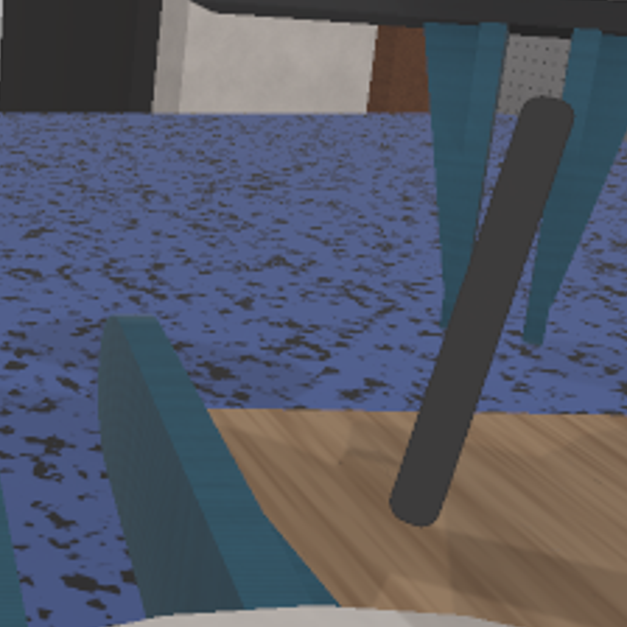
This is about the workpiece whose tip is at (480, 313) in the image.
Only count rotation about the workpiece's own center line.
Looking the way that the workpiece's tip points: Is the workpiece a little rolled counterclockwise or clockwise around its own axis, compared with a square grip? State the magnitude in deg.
Counterclockwise, 8.4°
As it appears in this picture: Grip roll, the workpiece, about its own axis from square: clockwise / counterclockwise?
Clockwise
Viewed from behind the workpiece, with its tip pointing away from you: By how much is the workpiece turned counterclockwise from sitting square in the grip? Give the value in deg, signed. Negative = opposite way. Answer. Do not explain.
+8.4
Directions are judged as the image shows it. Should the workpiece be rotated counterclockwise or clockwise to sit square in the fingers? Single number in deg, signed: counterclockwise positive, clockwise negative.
+8.4
